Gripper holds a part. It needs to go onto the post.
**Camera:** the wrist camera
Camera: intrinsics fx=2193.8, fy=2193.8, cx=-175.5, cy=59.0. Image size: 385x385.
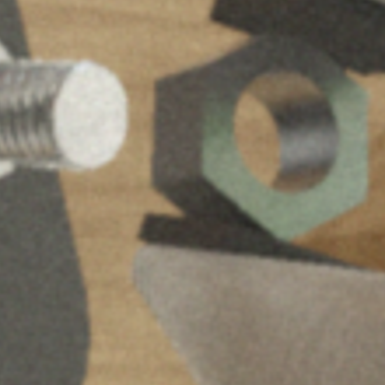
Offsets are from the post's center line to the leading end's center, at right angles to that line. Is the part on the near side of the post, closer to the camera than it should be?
No
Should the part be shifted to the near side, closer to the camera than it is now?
Yes
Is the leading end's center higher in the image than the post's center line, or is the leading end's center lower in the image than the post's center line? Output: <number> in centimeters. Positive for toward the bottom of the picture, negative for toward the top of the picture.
+0.15
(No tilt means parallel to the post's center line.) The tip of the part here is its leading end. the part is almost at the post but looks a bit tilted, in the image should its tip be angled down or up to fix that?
its tip should be angled up.
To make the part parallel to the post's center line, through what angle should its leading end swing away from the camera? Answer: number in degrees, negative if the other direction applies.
-15
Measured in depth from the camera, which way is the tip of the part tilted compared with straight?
Away from the camera
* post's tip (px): (91, 116)
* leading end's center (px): (230, 146)
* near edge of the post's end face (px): (53, 113)
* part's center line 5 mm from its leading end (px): (271, 136)
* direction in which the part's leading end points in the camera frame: [-0.39, 0.18, 0.90]
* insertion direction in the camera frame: [-0.61, -0.02, 0.79]
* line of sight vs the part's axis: 35 degrees
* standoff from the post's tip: 1.13 cm
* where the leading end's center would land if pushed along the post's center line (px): (112, 138)
